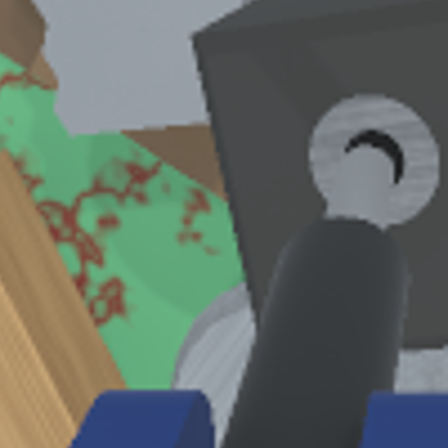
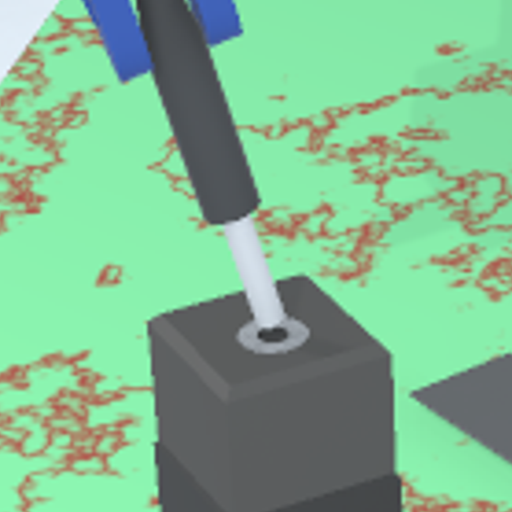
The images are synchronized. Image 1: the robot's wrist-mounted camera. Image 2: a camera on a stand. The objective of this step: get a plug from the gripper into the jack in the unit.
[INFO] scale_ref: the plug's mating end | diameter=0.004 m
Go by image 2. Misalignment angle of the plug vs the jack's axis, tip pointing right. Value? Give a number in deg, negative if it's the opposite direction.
+14
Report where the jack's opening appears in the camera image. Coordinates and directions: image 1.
(374, 160)
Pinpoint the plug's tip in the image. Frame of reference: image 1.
(366, 169)
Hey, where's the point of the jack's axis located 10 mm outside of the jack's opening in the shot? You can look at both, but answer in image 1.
(327, 205)
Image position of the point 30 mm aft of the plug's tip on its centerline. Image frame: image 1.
(322, 371)
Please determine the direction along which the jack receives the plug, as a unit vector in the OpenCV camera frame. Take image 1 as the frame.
[0.21, -0.19, 0.96]
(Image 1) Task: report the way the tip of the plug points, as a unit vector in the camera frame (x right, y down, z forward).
[-0.03, -0.26, 0.97]
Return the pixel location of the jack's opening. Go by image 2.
(273, 335)
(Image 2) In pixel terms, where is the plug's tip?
(272, 323)
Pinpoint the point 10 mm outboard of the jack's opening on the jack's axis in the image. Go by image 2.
(269, 269)
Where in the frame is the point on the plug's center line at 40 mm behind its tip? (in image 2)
(179, 58)
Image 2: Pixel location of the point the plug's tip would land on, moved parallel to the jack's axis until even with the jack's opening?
(273, 334)
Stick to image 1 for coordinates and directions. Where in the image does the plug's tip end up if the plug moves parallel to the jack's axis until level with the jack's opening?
(374, 162)
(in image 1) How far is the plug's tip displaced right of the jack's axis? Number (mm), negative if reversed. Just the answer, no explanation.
0
